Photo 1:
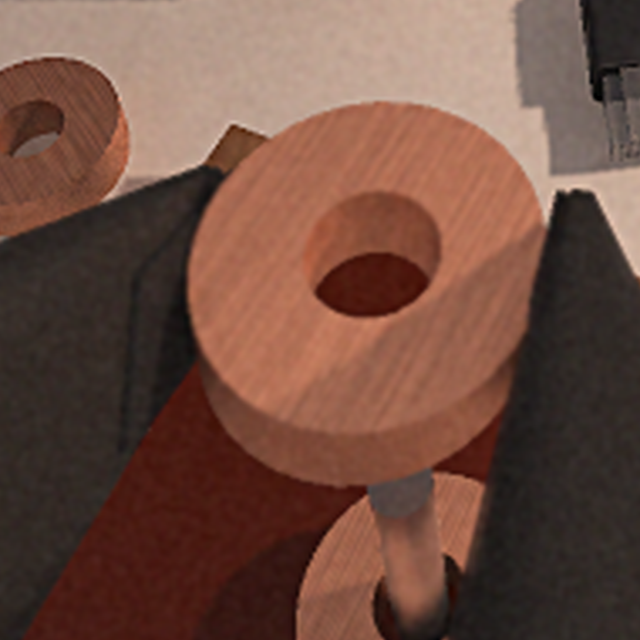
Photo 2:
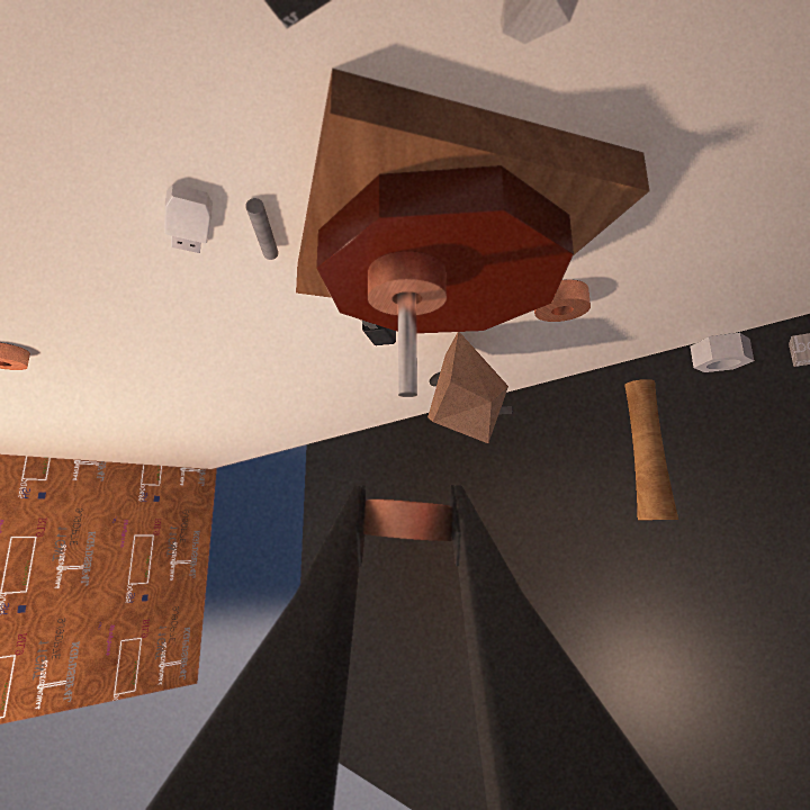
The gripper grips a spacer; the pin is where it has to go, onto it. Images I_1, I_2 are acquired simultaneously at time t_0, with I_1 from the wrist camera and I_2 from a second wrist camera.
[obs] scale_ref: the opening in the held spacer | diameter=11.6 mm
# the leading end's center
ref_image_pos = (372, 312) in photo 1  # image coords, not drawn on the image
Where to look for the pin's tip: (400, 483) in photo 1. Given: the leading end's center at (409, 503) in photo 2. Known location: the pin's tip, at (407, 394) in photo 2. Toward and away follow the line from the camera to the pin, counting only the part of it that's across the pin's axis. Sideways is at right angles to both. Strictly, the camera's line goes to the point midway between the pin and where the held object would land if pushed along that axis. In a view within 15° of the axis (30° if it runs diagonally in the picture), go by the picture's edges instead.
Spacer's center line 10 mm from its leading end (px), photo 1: (373, 259)
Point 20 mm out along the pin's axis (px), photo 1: (387, 405)
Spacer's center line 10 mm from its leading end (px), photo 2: (407, 533)
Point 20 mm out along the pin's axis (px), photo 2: (408, 449)
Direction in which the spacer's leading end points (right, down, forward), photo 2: [0.08, -0.97, 0.24]
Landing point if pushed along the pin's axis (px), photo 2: (408, 395)
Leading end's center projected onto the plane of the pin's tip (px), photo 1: (399, 476)

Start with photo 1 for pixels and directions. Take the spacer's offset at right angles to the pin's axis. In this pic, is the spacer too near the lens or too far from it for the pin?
Too far

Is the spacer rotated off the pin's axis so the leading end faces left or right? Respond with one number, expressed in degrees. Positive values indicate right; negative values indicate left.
-5

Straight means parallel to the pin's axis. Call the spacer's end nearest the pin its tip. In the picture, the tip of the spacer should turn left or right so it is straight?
right

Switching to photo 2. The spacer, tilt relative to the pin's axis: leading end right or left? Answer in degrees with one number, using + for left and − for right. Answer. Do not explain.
-5
